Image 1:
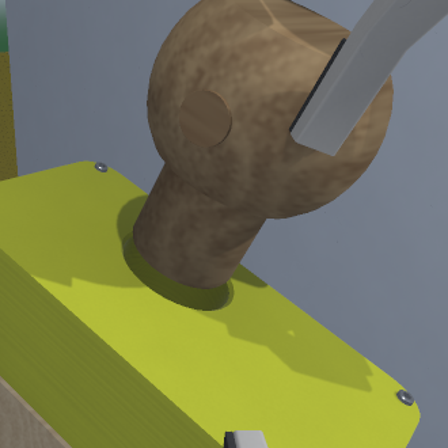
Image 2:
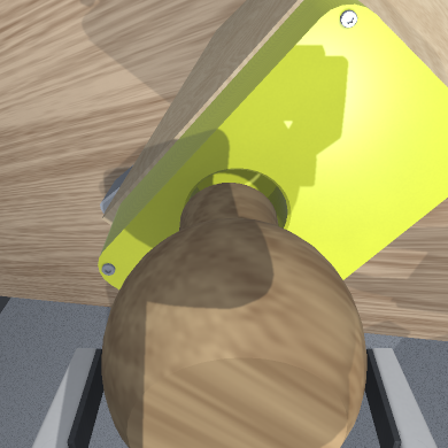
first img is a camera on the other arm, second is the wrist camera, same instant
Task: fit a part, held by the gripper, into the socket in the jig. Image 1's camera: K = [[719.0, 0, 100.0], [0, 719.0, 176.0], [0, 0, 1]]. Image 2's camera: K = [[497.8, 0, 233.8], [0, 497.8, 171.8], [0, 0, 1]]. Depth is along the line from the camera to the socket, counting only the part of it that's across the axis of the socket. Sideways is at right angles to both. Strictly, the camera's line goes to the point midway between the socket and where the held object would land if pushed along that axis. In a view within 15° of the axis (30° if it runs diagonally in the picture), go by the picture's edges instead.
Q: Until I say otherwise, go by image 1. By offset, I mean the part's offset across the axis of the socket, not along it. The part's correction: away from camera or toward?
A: Toward the camera.

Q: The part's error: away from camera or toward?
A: Away from the camera.

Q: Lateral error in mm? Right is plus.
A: -1.3 mm

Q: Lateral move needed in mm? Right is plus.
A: 1.3 mm

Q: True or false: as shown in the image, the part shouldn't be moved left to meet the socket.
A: True

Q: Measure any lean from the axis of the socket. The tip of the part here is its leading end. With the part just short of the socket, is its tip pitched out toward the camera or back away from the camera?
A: Back away from the camera

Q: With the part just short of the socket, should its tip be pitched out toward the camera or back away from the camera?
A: Out toward the camera
